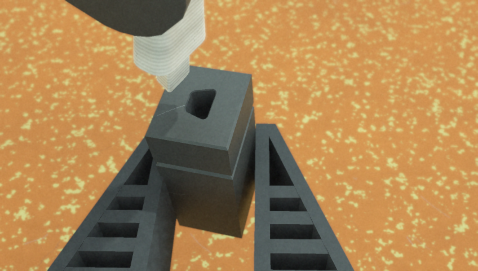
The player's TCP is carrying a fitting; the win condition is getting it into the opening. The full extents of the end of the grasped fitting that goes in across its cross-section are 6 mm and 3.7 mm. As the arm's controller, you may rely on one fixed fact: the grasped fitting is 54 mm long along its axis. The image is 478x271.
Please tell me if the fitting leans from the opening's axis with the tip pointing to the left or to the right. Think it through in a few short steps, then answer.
Tip at (171, 79)
10 mm back along its center line: (169, 36)
If it were straight, that would be at (160, 37)
The difference has a component of 10.0 px to the right
At about 6.43 px/mm, that's 10.0 / 6.43 = 1.6 mm
Its rear end leans asin(1.6 / 10) = 9° that way, so its tip points to the left
Final answer: Left
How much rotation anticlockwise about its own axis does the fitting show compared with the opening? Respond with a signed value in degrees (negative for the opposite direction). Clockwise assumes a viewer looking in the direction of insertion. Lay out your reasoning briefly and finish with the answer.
Across its tip, its midline runs from (163, 75) to (179, 83)
Matched to the opening, that would run from (162, 77) to (180, 81)
So it's rolled about 18° clockwise
Final answer: -18
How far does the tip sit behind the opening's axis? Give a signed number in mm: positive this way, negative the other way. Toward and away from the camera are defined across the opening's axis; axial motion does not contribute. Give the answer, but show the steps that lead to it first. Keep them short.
Tip at (171, 79), opening at (199, 102)
Gap along the axis ≈ 5.4 mm
Pushed straight in, it lands at (176, 99)
Its miss has a component of 8.7 px away from the viewer
Scale that way ≈ 4.3 px/mm
Offset = 8.7 / 4.3 = 2.0 mm
Final answer: 2.0
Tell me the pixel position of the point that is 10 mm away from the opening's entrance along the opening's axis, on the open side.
(191, 64)
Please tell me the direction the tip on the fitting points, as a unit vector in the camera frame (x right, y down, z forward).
[-0.08, 0.59, 0.80]
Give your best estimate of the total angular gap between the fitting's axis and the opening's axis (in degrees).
9°
